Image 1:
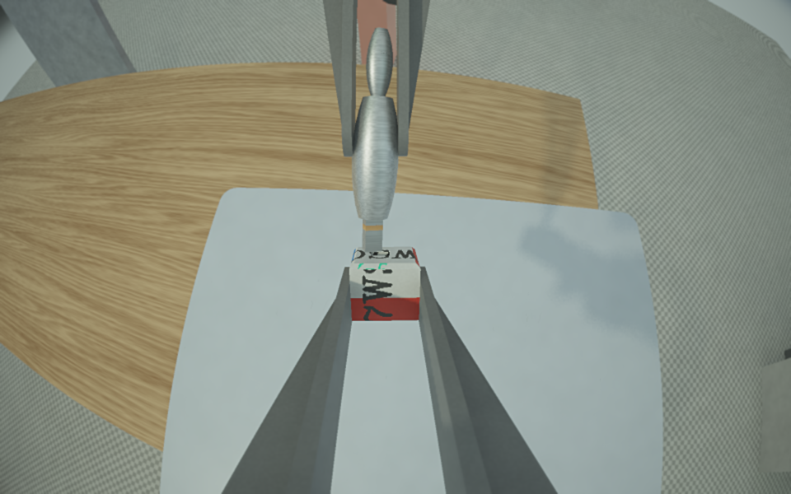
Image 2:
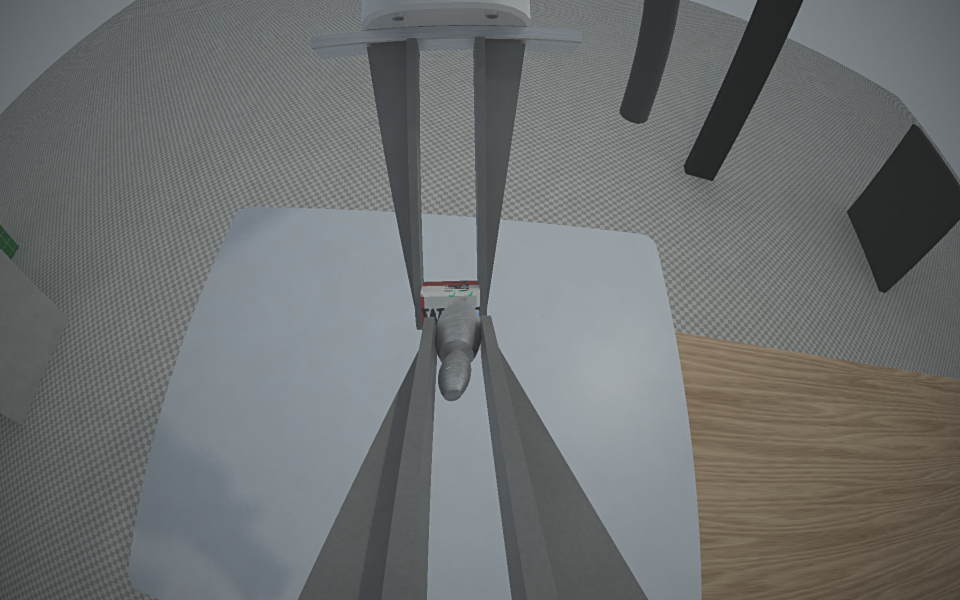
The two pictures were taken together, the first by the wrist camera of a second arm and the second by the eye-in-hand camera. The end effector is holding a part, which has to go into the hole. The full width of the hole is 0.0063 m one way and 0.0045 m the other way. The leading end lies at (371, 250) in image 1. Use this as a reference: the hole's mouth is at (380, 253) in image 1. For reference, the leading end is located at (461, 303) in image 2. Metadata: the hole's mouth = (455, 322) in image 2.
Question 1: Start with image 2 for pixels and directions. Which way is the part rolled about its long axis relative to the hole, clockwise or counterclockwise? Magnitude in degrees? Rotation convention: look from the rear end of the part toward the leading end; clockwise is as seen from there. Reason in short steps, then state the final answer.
Across its leading end, its midline runs from (454, 306) to (468, 301)
Matched to the hole, that would run from (453, 303) to (469, 303)
So it's rolled about 19° counterclockwise
Final answer: Counterclockwise, 19 degrees
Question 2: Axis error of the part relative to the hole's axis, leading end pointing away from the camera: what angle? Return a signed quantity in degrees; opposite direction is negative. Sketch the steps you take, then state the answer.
If it were straight, the part would be seen about 15° from end-on
It's seen about 17° from end-on
Its rear end leans 17 - 15 = 2° away from the camera, so its leading end points towards the camera
Final answer: -2
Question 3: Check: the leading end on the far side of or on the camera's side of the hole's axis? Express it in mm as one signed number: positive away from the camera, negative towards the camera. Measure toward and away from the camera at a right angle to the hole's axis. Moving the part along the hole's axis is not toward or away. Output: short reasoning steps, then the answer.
Image 2: leading end at (461, 303), hole at (455, 322)
Image 1: leading end at (371, 250), hole at (380, 253)
Let g be the gap along the axis, d the offset away from image 2's camera, and s the offset to the right in image 2
s ≈ 2.6 mm
In image 2 it looks -6.8 mm out along the axis: 0.3 g + 0.95 d - 0.02 s = -6.8
In image 1 it looks 0.9 mm out along the axis: 0.95 g + 0.31 d = 0.9
Solving: g = 3.6 mm, d = -8.3 mm
Final answer: -8.3
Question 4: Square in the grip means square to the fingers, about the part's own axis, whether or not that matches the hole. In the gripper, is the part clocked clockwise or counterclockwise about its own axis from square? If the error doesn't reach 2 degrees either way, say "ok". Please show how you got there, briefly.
Across its leading end, its midline runs from (454, 306) to (468, 301)
Square in the fingers, that would run from (453, 303) to (469, 303)
So it's rolled about 19° counterclockwise
Final answer: Counterclockwise
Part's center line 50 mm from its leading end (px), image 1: (378, 89)
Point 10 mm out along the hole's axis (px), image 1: (380, 224)
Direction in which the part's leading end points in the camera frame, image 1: [-0.05, 0.96, 0.26]
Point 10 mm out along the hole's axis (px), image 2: (455, 330)
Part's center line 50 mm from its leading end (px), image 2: (456, 359)
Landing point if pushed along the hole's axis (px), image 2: (461, 301)
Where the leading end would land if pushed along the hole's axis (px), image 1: (372, 261)
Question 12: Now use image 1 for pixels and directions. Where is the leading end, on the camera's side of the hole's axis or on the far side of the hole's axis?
Camera's side
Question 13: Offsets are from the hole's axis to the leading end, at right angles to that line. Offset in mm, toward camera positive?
8.1 mm
